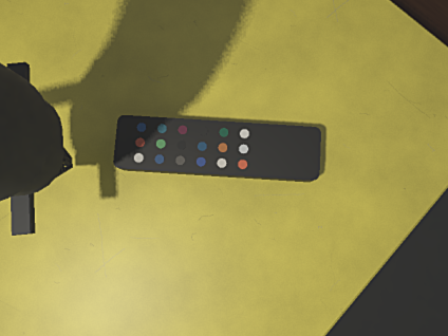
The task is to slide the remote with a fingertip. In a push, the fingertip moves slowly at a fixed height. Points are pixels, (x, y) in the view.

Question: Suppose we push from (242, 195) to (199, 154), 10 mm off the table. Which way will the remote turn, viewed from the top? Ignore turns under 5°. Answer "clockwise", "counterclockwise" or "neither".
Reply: clockwise
